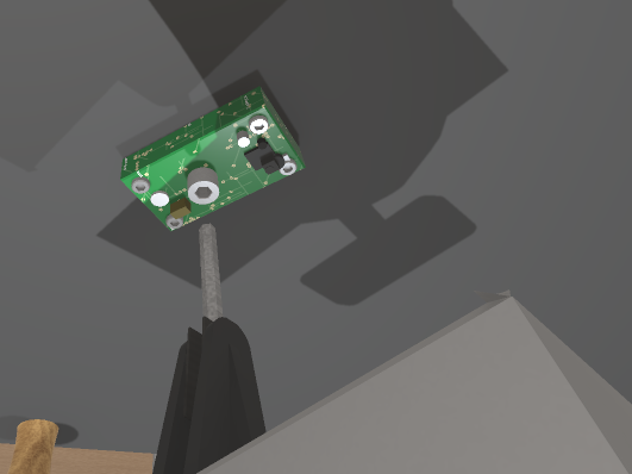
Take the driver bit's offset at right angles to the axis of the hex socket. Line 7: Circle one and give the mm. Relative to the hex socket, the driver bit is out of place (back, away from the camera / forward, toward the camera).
Forward, toward the camera, 1.2 mm
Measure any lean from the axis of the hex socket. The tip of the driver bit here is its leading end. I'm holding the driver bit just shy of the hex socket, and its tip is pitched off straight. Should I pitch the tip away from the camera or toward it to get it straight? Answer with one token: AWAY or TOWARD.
TOWARD
